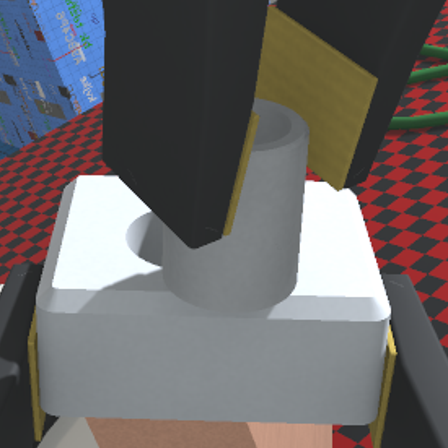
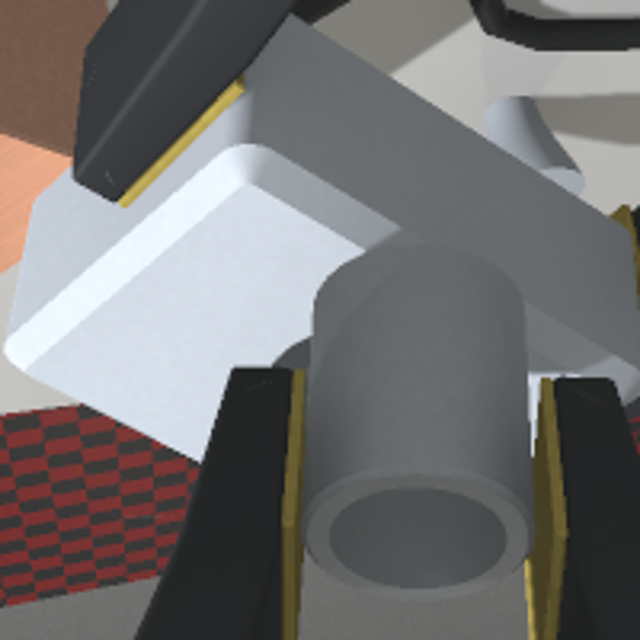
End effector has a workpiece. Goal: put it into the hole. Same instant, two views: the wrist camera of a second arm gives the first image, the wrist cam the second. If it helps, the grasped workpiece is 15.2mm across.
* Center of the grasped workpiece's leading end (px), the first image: (229, 273)
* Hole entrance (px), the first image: (189, 236)
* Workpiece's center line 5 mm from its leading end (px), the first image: (231, 235)
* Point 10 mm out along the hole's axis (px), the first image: (191, 164)
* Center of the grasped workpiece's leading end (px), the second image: (418, 315)
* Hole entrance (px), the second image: (367, 393)
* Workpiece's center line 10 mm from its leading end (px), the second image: (418, 428)
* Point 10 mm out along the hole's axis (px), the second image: (364, 502)
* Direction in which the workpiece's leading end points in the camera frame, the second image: [0.04, -0.69, 0.72]
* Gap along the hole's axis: 1.9 mm
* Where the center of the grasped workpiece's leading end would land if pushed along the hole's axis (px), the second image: (419, 295)
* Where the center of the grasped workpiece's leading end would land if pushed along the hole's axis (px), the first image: (228, 287)
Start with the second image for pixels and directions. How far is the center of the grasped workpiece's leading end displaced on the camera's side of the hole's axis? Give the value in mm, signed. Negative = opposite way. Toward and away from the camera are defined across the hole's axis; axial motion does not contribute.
11.5
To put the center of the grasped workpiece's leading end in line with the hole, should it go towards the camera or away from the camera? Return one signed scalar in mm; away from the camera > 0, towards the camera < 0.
11.5
